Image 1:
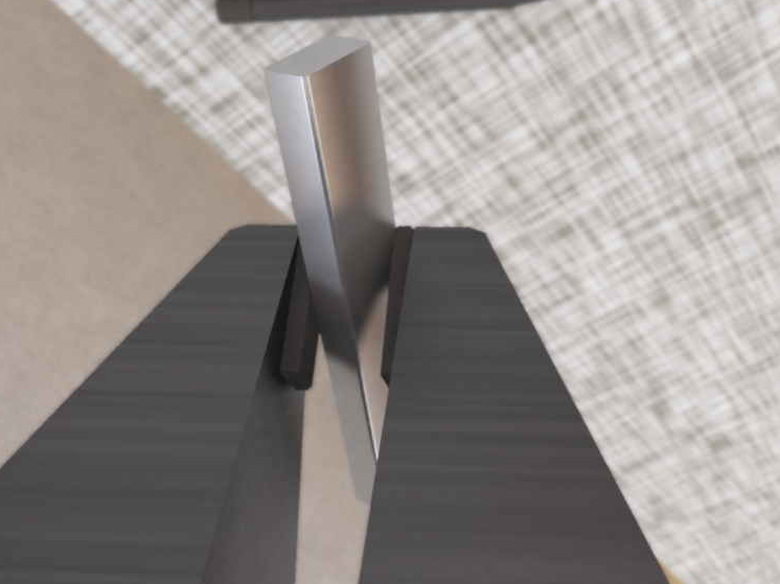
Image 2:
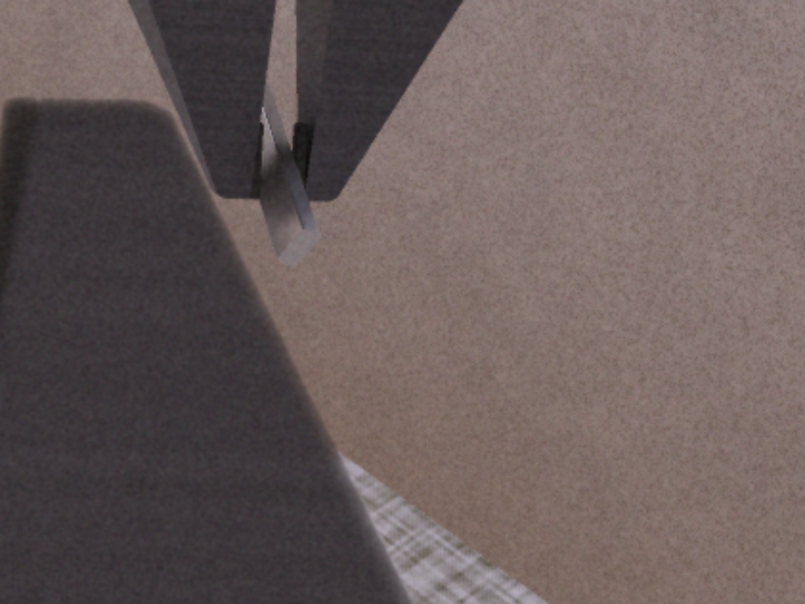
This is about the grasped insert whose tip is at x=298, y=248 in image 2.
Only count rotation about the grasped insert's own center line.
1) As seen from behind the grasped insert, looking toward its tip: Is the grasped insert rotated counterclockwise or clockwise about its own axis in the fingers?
Counterclockwise
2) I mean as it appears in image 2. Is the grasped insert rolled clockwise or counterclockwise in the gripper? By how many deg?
Clockwise, 25 degrees
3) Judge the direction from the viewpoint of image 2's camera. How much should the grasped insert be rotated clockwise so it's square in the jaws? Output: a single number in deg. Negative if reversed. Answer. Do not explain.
-25
